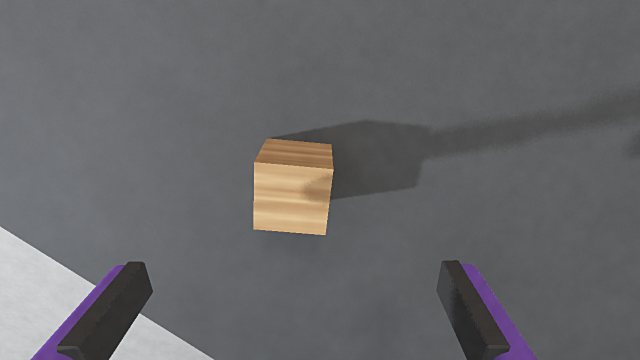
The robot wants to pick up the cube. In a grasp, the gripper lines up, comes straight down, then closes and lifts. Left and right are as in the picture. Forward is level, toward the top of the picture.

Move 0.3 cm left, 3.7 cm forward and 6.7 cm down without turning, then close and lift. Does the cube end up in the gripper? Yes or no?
No
